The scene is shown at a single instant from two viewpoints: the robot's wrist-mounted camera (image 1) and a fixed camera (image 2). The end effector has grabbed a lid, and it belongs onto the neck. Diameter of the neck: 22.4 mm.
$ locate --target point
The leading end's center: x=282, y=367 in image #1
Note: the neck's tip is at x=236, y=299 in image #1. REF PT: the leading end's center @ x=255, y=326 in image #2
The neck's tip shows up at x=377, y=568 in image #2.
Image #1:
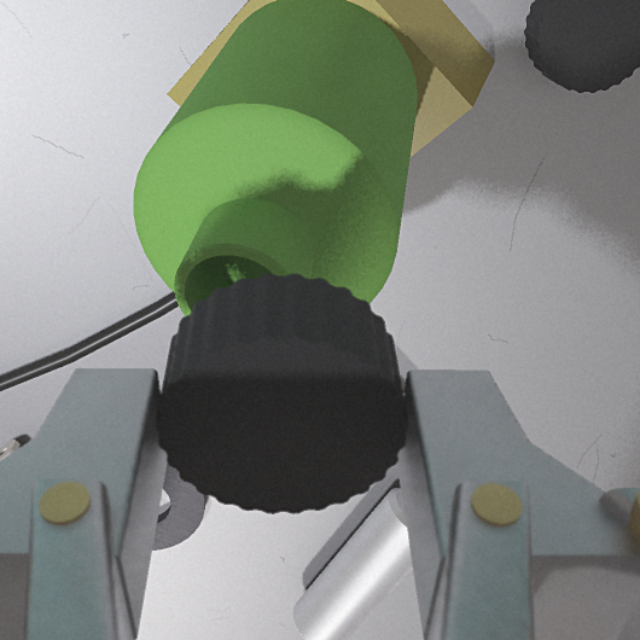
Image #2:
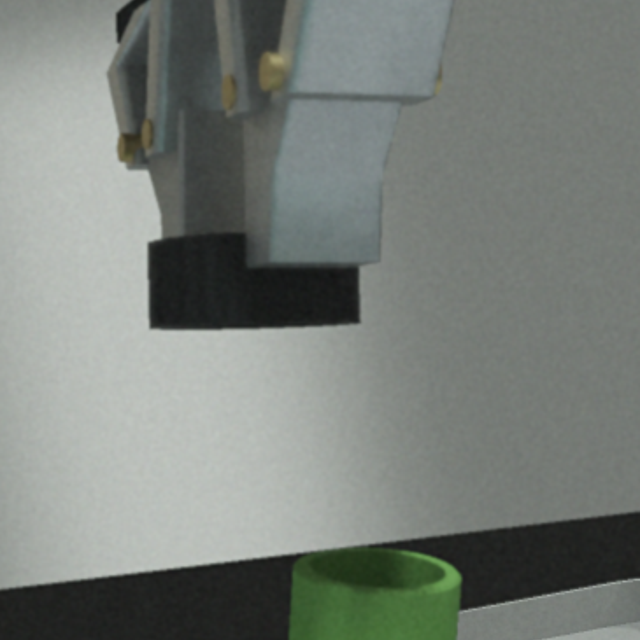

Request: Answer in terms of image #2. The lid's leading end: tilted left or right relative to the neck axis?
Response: Right
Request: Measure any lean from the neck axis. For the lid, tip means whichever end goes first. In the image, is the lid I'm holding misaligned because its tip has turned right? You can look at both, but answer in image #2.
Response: Yes
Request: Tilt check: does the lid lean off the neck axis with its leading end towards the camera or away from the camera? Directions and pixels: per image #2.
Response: Towards
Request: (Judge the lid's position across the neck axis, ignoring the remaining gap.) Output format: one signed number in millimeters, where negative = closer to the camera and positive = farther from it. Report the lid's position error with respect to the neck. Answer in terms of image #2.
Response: 8.0
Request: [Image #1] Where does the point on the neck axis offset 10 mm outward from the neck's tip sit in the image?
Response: x=221, y=336
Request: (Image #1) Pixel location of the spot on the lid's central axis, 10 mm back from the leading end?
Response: x=282, y=423
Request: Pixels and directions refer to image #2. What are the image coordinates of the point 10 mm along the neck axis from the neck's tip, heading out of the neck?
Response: x=382, y=495
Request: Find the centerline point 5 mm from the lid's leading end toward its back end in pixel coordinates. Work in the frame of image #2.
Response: x=254, y=289
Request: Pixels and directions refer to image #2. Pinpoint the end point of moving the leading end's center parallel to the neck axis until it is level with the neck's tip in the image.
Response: x=242, y=544
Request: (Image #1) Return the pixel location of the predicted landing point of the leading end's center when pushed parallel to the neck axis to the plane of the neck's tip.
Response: x=319, y=237
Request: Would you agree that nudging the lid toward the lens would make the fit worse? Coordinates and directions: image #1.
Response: Yes
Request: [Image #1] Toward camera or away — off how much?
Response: 17.7 mm toward the camera.
